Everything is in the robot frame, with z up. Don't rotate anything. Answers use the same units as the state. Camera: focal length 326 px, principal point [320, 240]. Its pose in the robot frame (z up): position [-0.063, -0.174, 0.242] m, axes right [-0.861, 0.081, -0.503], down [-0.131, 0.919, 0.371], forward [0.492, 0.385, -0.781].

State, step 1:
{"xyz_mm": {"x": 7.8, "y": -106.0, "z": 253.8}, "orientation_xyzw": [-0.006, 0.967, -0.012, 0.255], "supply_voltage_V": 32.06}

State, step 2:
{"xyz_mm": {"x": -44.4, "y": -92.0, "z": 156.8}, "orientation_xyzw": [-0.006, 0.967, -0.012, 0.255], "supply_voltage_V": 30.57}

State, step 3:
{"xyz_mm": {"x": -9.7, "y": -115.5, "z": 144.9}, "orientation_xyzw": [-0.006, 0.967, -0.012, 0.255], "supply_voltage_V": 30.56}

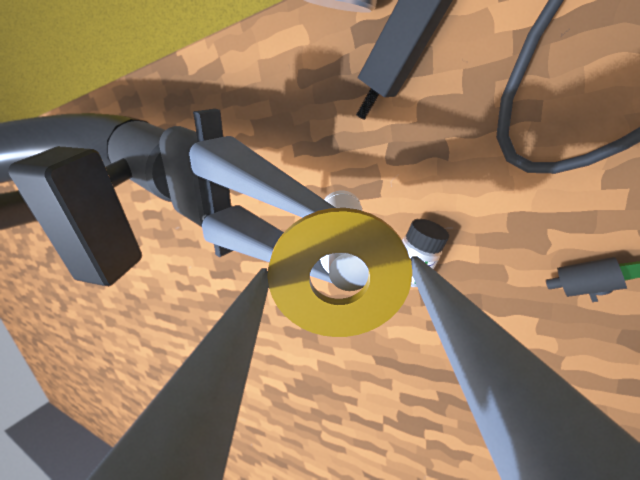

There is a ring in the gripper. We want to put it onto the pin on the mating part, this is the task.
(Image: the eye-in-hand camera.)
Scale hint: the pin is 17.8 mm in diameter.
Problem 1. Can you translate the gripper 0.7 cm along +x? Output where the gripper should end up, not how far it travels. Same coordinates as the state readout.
{"x": -2.7, "y": -115.5, "z": 144.9}
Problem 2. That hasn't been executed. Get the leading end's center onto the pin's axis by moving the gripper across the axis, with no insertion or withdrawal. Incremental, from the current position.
{"x": -4.1, "y": 2.5, "z": -2.4}
